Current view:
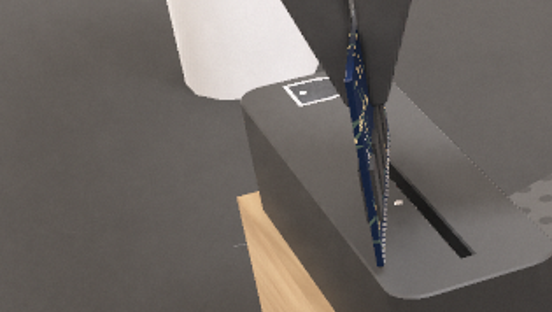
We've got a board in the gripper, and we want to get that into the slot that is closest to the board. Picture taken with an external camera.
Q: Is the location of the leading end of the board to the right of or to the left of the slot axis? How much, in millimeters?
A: 8.1 mm left
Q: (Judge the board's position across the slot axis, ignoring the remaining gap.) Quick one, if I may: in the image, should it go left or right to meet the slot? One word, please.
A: right
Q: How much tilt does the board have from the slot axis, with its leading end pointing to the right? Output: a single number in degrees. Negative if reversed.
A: 0
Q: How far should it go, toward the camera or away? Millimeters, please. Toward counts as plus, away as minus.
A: -2.7 mm
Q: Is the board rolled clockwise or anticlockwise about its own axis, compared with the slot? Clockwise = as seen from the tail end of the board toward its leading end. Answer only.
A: clockwise
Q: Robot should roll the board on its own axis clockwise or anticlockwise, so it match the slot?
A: anticlockwise
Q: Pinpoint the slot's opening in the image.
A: x=416, y=198
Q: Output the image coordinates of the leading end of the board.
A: x=384, y=200
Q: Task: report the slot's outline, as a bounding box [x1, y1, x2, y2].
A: [366, 146, 473, 257]
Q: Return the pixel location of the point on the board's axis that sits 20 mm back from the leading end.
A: x=372, y=129
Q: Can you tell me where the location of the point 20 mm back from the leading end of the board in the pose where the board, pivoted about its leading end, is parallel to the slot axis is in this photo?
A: x=372, y=128
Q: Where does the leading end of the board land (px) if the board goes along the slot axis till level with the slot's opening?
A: x=385, y=208
